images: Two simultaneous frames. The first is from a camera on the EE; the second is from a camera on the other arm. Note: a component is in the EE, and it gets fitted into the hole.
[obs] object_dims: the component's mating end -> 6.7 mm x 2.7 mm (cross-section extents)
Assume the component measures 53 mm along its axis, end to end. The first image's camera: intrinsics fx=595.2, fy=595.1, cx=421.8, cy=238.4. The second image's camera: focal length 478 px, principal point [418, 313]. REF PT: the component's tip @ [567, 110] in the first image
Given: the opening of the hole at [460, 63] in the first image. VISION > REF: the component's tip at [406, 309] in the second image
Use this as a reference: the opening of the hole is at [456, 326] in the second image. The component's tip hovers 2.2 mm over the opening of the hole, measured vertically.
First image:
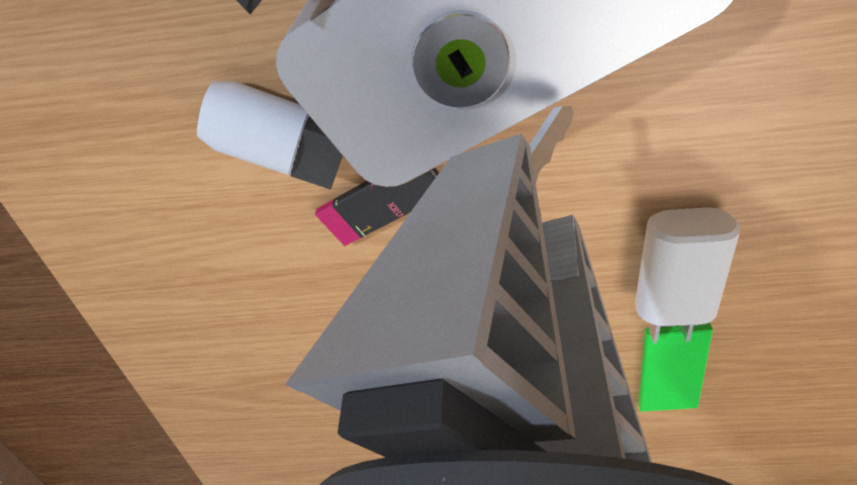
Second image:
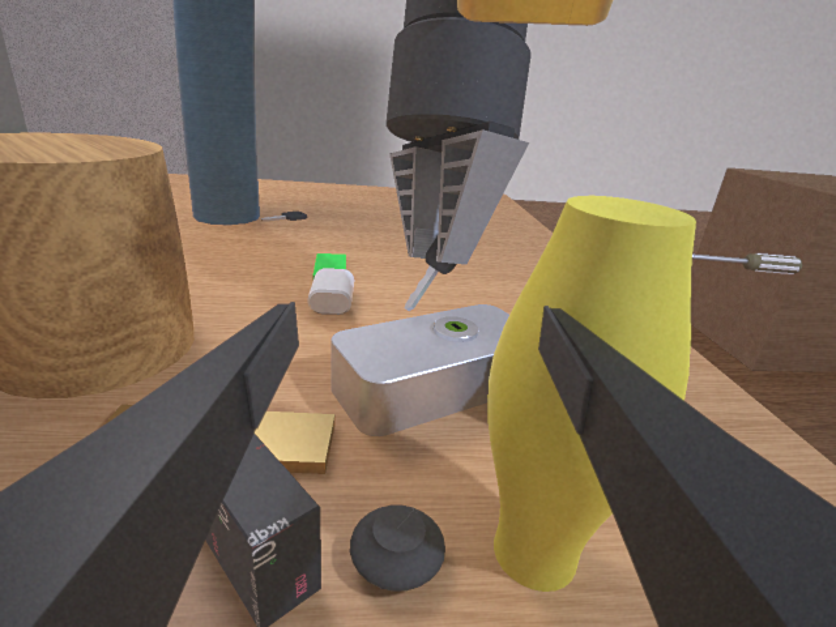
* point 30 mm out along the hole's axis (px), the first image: [461, 120]
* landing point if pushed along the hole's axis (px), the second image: [406, 313]
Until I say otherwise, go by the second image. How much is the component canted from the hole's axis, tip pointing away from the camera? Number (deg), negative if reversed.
-20
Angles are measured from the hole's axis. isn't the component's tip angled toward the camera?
yes
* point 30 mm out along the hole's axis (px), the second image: [462, 275]
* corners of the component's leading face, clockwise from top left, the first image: [561, 107], [570, 106], [574, 112], [564, 113]
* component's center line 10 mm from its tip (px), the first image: [551, 135]
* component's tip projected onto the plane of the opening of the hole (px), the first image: [566, 106]
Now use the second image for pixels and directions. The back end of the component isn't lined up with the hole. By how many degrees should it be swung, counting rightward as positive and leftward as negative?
-28°
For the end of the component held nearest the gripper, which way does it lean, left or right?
right
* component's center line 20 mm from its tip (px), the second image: [426, 280]
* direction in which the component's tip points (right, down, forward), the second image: [-0.56, 0.82, 0.11]
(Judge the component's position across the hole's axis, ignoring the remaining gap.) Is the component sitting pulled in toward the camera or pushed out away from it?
Pushed out away from the camera, 10.2 mm.
